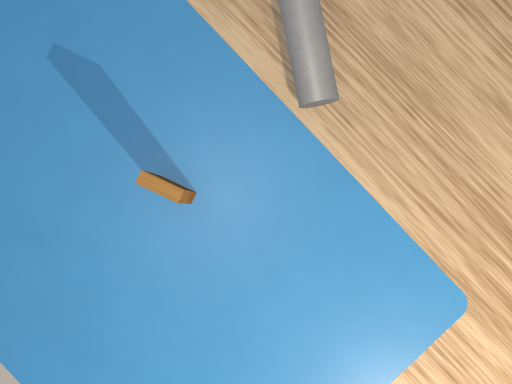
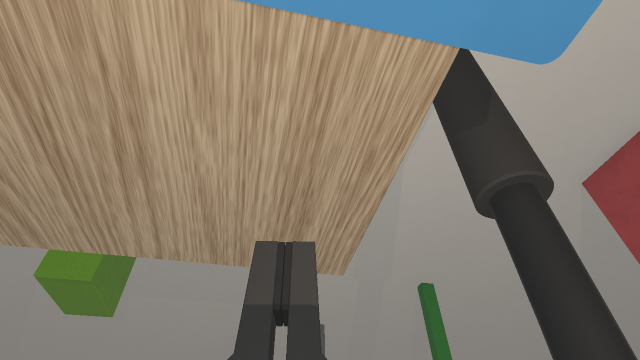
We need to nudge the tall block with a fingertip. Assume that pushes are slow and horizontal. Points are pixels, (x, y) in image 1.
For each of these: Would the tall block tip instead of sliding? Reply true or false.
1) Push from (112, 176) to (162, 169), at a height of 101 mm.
true
